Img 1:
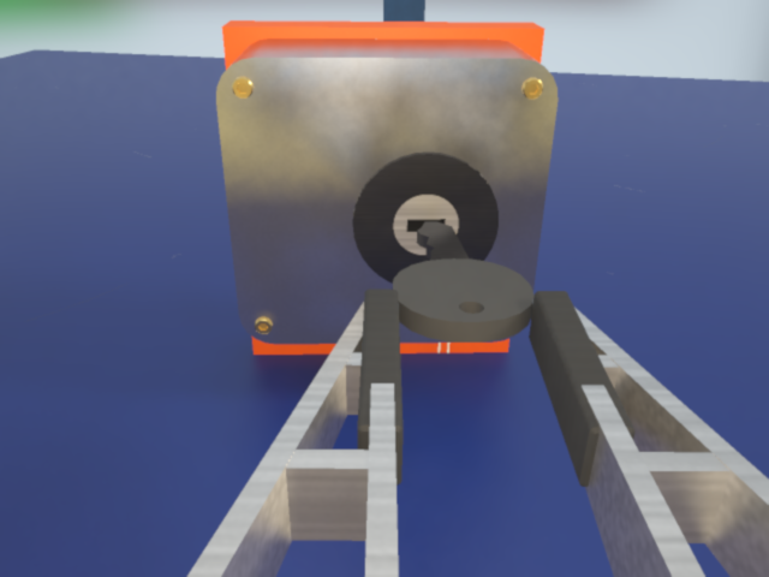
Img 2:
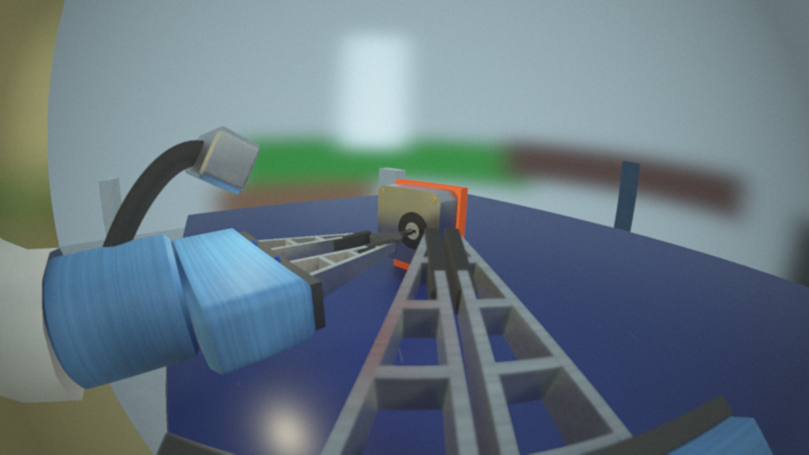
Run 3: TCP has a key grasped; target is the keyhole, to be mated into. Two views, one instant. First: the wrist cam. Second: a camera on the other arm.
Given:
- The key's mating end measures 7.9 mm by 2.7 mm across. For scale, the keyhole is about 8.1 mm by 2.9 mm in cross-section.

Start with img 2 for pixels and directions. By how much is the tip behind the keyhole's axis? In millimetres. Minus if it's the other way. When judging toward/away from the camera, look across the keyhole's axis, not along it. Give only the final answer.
-1
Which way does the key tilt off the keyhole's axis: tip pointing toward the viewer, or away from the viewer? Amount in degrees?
away, 4 degrees
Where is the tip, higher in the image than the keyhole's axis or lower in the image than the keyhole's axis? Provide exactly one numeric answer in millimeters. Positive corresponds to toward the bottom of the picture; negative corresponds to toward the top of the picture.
0
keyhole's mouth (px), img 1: (426, 225)
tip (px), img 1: (430, 227)
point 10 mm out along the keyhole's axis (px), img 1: (430, 244)
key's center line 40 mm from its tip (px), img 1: (472, 321)
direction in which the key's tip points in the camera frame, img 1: [-0.11, -0.45, 0.89]
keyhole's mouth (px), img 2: (412, 230)
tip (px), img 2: (411, 231)
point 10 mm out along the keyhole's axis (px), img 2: (404, 233)
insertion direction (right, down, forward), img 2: [0.66, -0.17, 0.73]
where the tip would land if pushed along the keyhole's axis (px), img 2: (412, 230)
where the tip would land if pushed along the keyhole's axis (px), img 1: (429, 223)
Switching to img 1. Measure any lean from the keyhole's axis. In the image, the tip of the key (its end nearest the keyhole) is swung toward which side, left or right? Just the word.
left
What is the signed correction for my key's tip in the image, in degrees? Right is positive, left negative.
4°
